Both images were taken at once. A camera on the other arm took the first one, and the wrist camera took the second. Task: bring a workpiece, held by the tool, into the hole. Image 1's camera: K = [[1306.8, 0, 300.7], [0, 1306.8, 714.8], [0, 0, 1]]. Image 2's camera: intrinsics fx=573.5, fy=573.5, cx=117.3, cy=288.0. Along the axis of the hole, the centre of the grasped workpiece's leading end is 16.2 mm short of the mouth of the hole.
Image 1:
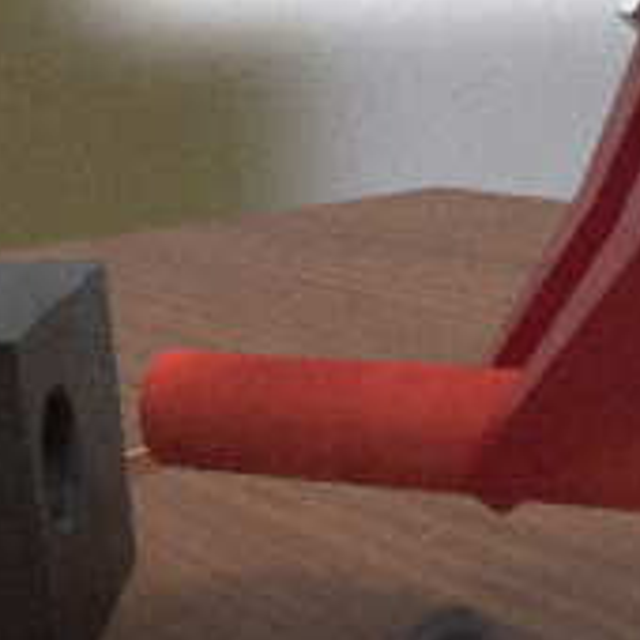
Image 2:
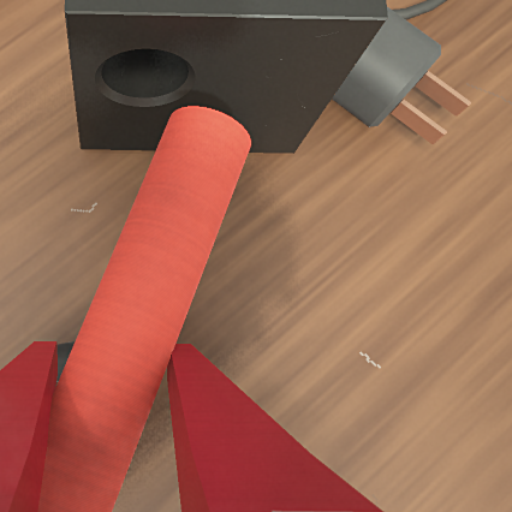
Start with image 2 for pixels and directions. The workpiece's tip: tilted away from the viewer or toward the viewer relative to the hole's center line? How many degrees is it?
3 degrees away
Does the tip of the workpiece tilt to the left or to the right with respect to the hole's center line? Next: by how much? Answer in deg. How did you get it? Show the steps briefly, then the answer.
Tip at (209, 133)
50 mm back along its center line: (131, 328)
If it were straight, that would be at (213, 345)
The difference has a component of 82.3 px to the left
At about 4.65 px/mm, that's 82.3 / 4.65 = 17.7 mm
Its rear end leans asin(17.7 / 50) = 21° that way, so its tip points to the right
Answer: 21 degrees right
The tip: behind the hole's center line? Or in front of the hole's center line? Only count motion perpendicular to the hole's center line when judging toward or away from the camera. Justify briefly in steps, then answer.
Image 2: tip at (209, 133), hole at (144, 80)
Image 1: tip at (169, 408), hole at (62, 458)
Let g be the gap along the axis, d the offset away from image 2's camera, and s the offset to the right in image 2
s ≈ 15.4 mm
In image 2 it looks 12.0 mm out along the axis: 0.84 g + 0.54 d - 0.03 s = 12.0
In image 1 it looks -8.3 mm across the axis (down is positive): 0.91 d - 0.41 s = -8.3
Solving: g = 16.2 mm, d = -2.2 mm
Answer: in front
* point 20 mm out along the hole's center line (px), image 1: (179, 456)
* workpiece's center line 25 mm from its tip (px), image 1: (297, 418)
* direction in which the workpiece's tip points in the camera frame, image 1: [-0.90, -0.16, 0.40]
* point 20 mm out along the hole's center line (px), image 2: (144, 154)
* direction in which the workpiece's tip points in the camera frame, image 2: [0.37, -0.90, 0.22]
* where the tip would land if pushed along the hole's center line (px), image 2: (208, 72)
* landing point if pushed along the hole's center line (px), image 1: (78, 410)
